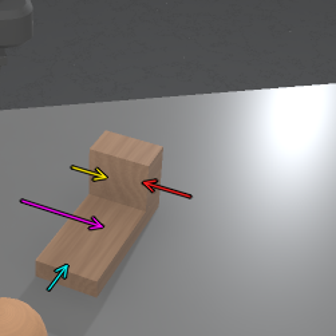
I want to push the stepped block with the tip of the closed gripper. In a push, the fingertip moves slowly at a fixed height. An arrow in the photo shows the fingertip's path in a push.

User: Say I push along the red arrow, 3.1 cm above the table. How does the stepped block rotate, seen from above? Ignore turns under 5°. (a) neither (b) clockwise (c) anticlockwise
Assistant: c
